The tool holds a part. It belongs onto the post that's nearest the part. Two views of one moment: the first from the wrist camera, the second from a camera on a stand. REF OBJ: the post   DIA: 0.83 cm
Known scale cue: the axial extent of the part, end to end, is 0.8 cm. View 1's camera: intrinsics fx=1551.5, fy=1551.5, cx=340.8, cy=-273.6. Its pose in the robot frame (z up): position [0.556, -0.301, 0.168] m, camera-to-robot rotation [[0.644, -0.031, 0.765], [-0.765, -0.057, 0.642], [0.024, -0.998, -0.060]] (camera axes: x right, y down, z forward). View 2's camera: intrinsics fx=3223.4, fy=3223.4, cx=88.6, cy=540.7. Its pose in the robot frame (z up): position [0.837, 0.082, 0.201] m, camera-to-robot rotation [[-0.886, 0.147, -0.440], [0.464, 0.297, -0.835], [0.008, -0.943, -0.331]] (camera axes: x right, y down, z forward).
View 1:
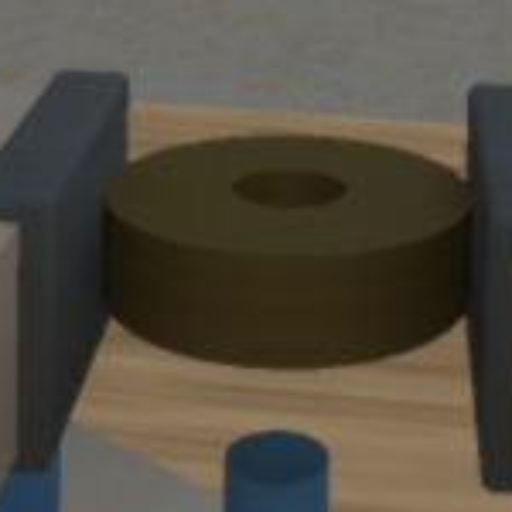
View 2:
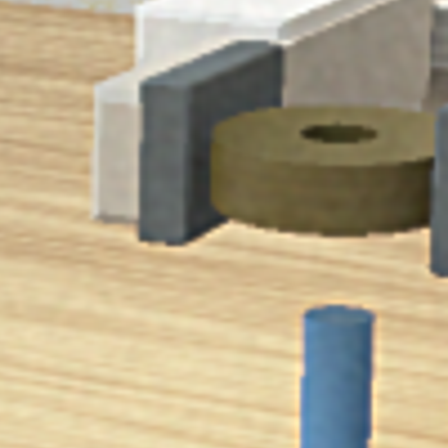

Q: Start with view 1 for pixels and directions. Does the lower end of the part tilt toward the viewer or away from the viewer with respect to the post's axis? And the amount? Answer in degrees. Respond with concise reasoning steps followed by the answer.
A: If it were straight, the part would be seen about 67° from end-on
It's seen about 68° from end-on
Its tail end leans 68 - 67 = 1° away from the viewer, so its lower end points toward the viewer
Final answer: Toward, 1°
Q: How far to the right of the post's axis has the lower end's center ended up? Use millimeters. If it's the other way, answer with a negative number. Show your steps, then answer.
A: Lower end at (286, 290), post at (277, 457)
Gap along the axis ≈ 13.2 mm
Pushed straight on, it lands at (283, 453)
Its miss has a component of 5.9 px to the right
Scale that way ≈ 12.69 px/mm
Offset = 5.9 / 12.69 = 0.5 mm
Final answer: 0.5
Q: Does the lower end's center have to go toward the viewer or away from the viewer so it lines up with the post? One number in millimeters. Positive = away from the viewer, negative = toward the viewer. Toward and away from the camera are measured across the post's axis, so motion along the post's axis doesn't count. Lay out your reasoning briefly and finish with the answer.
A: View 1: lower end at (286, 290), post at (277, 457)
View 2: lower end at (337, 203), post at (339, 314)
Let g be the gap along the axis, d the offset away from view 1's camera, and s the offset to the right in view 1
s ≈ 0.5 mm
In view 1 it looks 11.8 mm out along the axis: 0.88 g + 0.48 d = 11.8
In view 2 it looks 12.6 mm out along the axis: 0.96 g - 0.25 d + 0.07 s = 12.6
Solving: g = 13.2 mm, d = 0.4 mm
Final answer: -0.4
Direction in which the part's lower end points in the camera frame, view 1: [-0.02, 1.00, 0.03]
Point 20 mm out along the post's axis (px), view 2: (345, 143)
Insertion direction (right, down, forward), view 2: [-0.01, 0.94, 0.33]
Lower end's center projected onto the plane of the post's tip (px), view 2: (334, 315)
